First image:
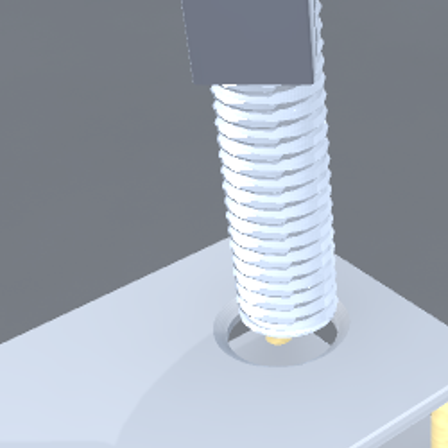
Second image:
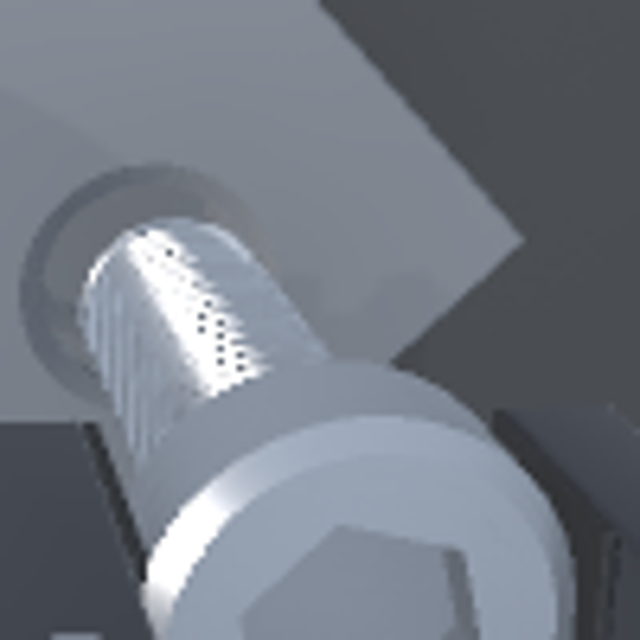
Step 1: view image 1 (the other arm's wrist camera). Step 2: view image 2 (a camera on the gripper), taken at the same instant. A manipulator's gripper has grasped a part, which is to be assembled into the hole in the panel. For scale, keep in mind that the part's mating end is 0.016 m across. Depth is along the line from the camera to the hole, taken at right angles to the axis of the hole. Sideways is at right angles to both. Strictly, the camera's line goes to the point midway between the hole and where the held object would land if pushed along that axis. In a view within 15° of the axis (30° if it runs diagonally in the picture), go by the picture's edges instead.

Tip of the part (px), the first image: [288, 309]
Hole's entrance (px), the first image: [281, 323]
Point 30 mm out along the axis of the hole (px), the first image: [266, 157]
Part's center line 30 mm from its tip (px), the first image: [273, 142]
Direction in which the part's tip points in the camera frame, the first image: [-0.01, 0.77, 0.64]
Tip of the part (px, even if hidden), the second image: [174, 307]
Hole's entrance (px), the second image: [150, 291]
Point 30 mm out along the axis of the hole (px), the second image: [209, 401]
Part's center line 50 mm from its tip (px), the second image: [295, 520]
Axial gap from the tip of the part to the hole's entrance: 1 mm
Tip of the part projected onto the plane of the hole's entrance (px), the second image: [171, 302]
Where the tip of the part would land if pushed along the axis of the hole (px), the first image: [288, 316]

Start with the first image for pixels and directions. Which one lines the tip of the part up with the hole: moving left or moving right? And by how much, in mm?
Left, 1 mm

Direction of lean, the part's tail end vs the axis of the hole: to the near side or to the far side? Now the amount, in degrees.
0 degrees

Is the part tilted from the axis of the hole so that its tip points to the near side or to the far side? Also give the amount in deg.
0 degrees

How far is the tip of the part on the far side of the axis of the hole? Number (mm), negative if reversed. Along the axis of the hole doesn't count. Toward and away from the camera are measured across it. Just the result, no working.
2

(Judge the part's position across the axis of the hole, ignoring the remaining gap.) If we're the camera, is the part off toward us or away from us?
away from us
